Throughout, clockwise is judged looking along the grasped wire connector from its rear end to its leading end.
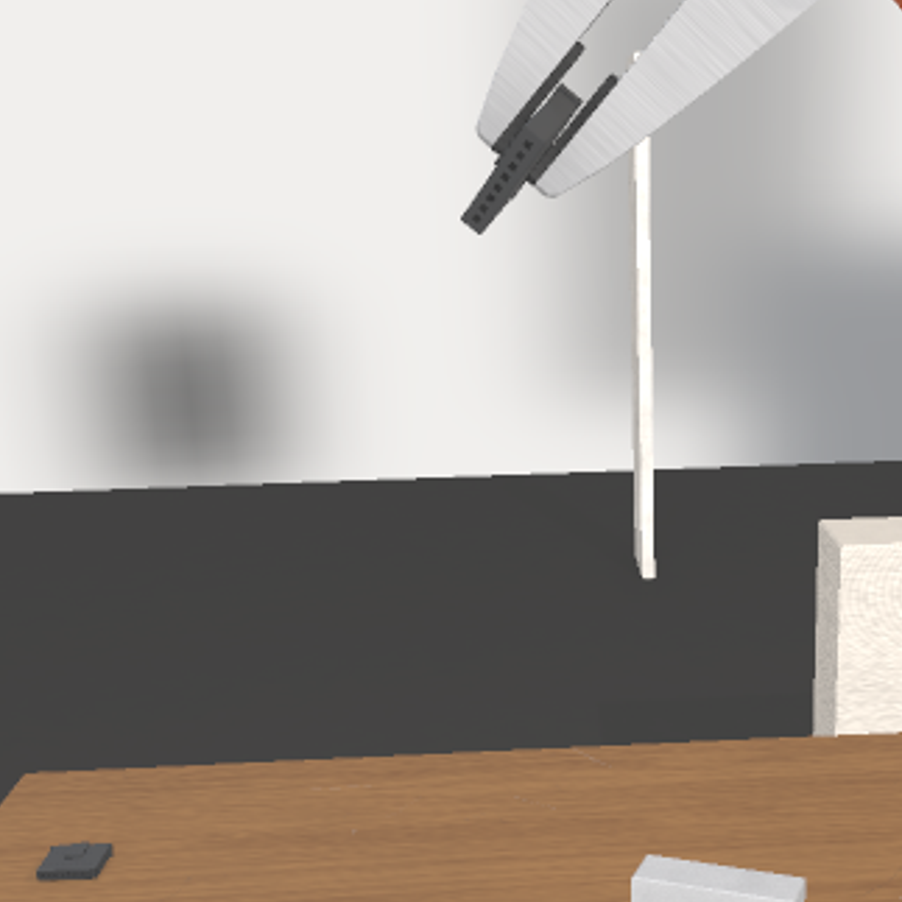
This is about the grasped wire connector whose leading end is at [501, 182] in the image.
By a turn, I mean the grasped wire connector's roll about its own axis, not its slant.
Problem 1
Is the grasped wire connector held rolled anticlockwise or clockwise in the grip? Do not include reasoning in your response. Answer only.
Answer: Clockwise

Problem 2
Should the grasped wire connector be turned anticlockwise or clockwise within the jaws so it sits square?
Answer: Anticlockwise

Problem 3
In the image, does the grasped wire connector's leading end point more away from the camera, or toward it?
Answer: Toward
